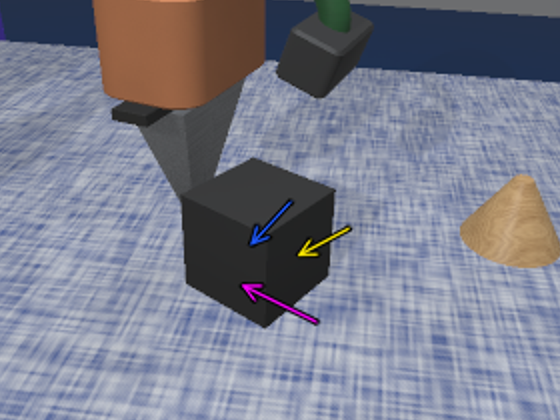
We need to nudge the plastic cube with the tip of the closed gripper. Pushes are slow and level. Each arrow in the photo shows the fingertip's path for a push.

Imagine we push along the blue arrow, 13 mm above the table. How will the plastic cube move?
It slides, and turns counterclockwise by about 25° (seen from above).
